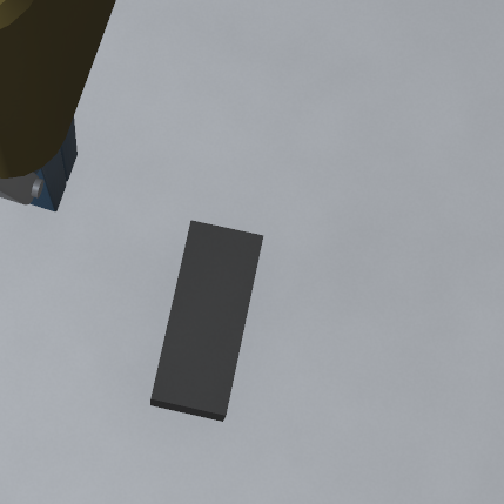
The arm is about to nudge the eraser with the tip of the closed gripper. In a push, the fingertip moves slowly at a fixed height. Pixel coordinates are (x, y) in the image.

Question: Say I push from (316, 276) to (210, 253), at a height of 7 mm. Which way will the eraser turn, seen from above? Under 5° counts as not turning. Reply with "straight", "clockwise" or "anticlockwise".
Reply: anticlockwise
